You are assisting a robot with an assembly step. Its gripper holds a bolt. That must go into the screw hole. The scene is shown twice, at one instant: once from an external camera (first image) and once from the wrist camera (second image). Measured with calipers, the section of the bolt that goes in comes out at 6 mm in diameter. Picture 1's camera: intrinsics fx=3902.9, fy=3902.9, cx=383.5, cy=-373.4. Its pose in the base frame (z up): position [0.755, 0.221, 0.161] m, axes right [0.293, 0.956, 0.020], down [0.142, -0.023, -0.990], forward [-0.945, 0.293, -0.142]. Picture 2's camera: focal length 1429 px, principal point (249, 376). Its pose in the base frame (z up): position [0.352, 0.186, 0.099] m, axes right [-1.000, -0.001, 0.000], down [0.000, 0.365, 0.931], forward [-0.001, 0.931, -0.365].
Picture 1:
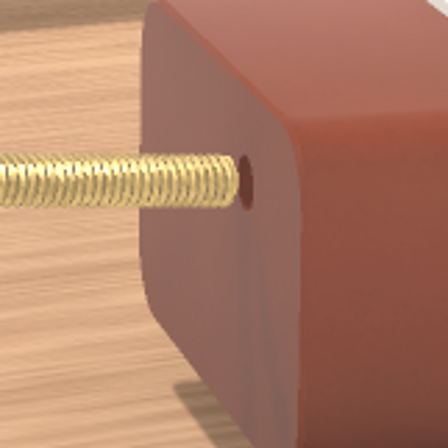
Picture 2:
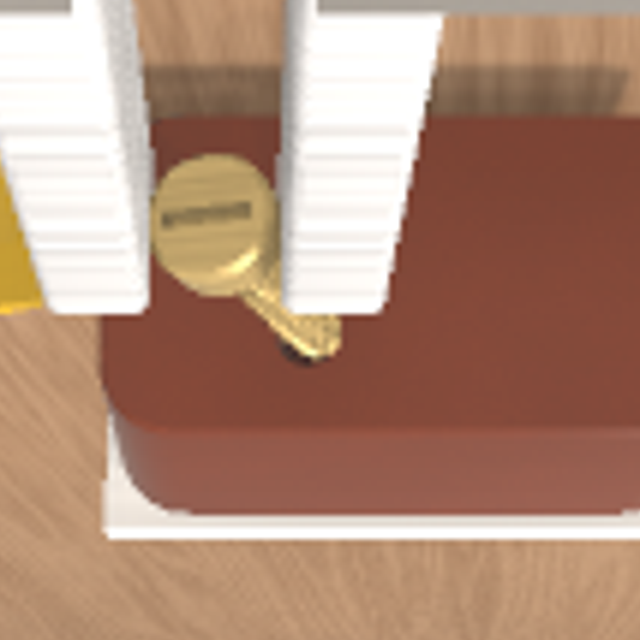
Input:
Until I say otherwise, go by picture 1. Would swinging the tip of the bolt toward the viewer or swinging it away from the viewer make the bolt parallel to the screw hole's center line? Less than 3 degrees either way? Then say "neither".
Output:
toward
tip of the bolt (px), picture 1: (225, 181)
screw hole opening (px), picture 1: (245, 183)
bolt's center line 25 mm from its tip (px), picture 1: (30, 179)
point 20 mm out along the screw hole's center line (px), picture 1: (70, 194)
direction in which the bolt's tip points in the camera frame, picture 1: [0.83, 0.08, 0.55]
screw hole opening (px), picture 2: (306, 339)
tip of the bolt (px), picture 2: (317, 332)
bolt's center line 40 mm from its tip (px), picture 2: (210, 218)
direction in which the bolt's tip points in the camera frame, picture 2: [0.27, 0.21, 0.94]
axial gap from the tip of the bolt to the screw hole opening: 2.0 mm
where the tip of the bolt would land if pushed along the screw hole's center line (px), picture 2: (316, 339)
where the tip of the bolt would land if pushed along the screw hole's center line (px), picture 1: (243, 180)

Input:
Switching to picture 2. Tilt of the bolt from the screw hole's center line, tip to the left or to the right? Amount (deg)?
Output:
right, 15 degrees
